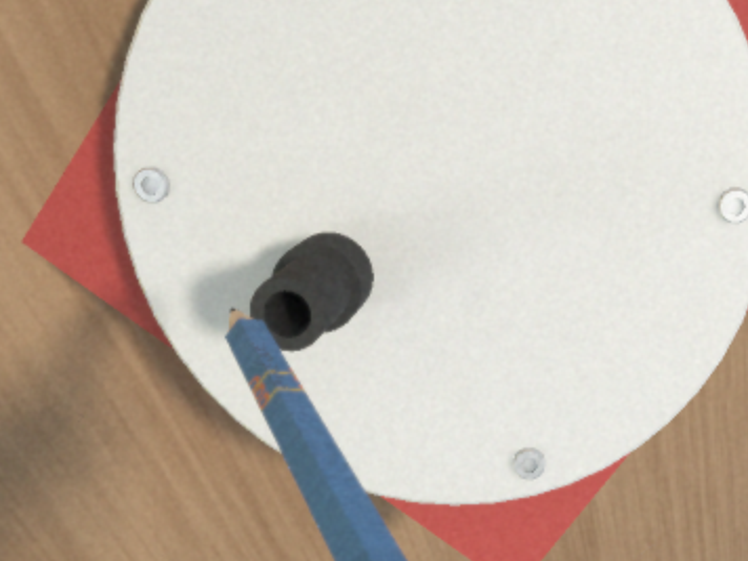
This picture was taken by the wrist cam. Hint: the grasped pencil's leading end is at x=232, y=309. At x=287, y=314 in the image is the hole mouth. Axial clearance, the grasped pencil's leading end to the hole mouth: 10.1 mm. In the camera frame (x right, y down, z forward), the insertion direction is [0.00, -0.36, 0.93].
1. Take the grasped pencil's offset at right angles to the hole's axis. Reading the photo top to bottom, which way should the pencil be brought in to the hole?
Toward the bottom
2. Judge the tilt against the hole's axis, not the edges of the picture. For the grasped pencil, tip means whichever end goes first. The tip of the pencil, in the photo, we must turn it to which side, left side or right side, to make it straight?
right
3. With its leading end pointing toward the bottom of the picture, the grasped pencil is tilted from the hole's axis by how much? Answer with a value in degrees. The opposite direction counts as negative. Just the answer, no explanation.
-4.9
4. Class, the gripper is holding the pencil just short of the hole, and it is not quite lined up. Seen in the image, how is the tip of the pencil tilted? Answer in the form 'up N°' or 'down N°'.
up 4.9°
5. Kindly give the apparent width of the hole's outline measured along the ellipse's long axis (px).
50 px
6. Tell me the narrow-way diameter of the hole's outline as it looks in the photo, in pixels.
45 px
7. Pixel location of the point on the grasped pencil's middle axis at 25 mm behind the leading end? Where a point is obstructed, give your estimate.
x=256, y=353
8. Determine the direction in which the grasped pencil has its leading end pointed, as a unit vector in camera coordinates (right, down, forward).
[-0.37, -0.41, 0.83]
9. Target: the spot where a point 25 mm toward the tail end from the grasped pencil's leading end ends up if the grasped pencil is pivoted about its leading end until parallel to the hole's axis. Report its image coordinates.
x=189, y=342
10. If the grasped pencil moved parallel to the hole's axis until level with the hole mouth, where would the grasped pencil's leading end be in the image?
x=247, y=298
